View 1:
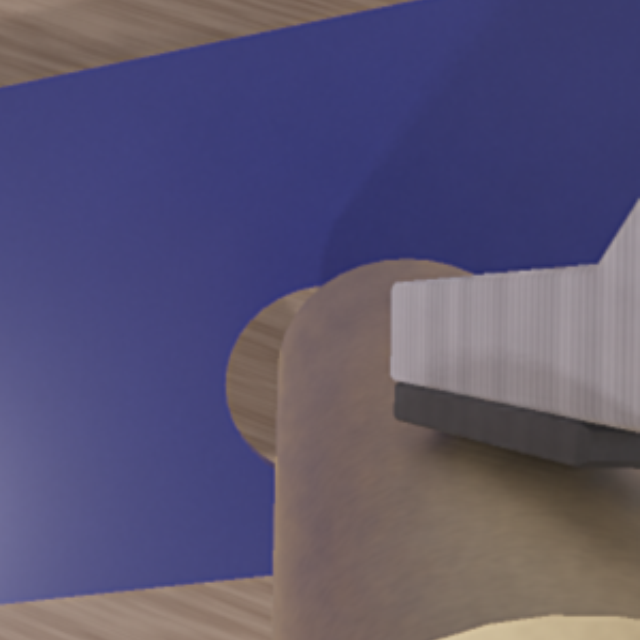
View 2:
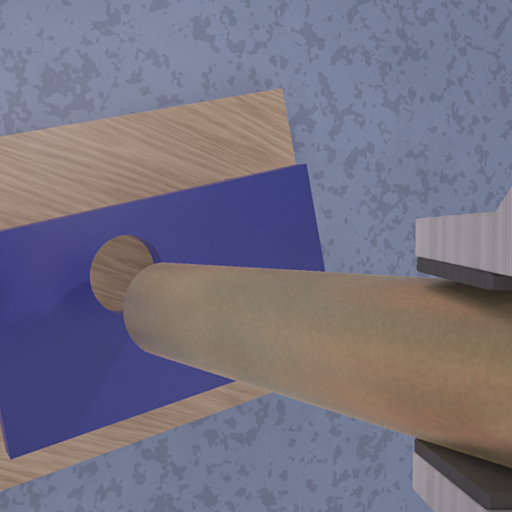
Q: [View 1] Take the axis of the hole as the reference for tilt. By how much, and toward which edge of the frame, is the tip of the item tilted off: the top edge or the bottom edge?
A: 3° toward the top edge

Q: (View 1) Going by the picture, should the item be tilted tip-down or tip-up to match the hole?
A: tip-down

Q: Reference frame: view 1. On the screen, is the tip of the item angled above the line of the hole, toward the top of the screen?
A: Yes

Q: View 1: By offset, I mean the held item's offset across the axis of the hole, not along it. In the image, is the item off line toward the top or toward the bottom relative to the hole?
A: Toward the top

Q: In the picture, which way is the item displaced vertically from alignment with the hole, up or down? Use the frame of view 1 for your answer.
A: Up

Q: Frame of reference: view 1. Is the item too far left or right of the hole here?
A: right

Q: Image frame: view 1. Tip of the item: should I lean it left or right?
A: Left.

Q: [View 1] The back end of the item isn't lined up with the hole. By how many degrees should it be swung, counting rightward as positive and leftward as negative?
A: +5°

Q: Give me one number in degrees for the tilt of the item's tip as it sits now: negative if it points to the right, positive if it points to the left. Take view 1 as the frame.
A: -5°
